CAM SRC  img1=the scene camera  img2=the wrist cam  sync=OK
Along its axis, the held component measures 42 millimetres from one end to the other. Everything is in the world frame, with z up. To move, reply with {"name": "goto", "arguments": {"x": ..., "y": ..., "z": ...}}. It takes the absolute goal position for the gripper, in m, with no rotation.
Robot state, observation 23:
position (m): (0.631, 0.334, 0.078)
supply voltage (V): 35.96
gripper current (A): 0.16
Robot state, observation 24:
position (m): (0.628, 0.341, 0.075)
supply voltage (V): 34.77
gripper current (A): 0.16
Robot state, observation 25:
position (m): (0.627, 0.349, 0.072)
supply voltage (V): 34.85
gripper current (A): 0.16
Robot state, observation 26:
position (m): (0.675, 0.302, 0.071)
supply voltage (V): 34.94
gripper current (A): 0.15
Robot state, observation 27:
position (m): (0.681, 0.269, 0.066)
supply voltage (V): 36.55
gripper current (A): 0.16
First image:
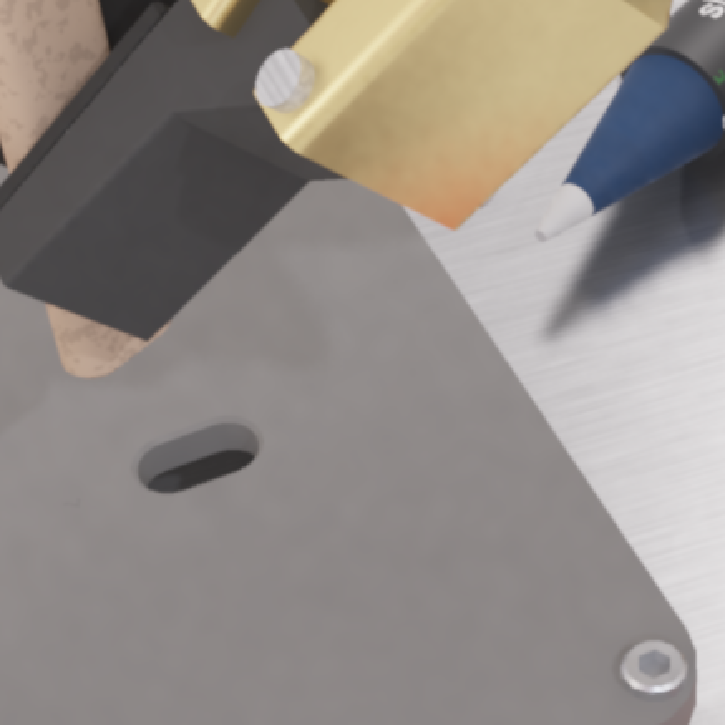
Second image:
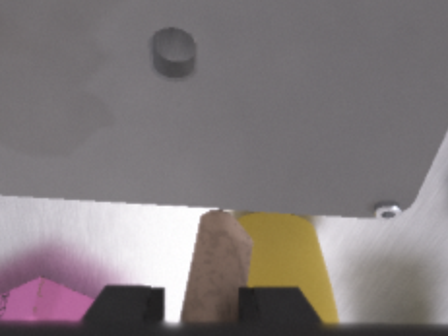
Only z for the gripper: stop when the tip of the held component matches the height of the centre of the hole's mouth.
{"name": "goto", "arguments": {"x": 0.681, "y": 0.269, "z": 0.037}}

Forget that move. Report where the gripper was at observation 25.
(0.627, 0.349, 0.072)

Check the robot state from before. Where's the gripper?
(0.681, 0.269, 0.066)
